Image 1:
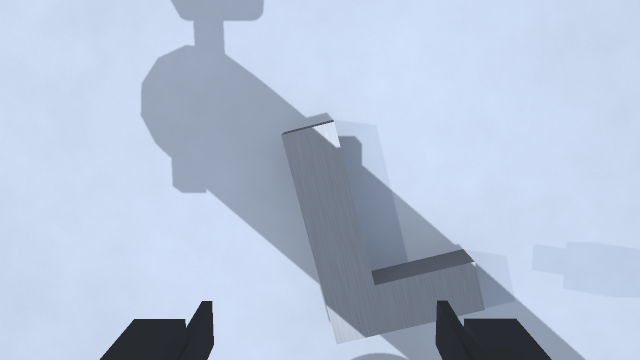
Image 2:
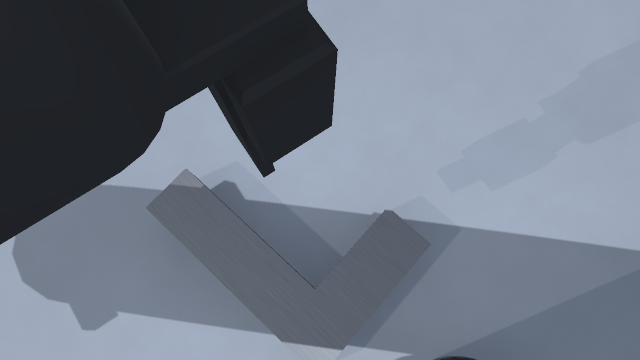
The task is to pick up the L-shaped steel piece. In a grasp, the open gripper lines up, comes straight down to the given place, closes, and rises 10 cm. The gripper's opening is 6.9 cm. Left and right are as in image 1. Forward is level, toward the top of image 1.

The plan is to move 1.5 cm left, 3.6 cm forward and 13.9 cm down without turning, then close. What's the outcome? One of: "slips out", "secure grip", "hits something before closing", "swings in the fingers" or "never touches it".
swings in the fingers

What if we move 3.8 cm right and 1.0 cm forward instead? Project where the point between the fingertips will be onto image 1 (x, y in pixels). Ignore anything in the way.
[448, 290]
